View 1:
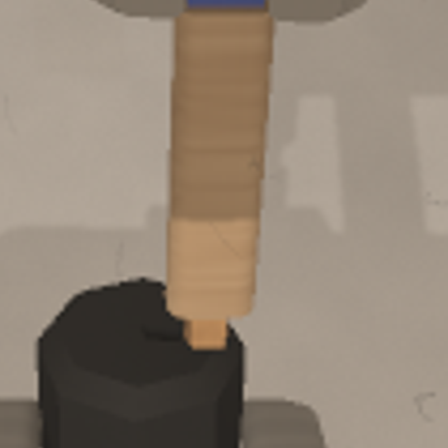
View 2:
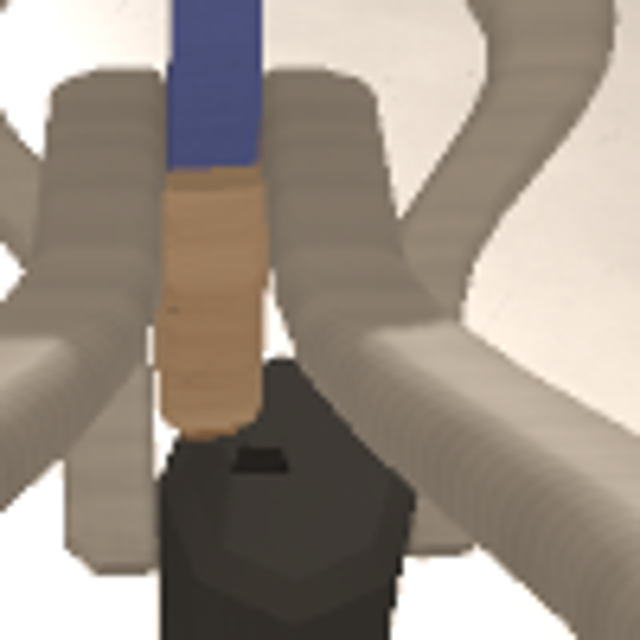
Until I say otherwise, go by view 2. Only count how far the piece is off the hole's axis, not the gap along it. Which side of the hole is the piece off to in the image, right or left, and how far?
Left, 4.2 mm
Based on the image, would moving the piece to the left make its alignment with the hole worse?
Yes
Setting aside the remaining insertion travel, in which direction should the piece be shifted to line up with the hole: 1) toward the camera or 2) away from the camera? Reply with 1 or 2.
1
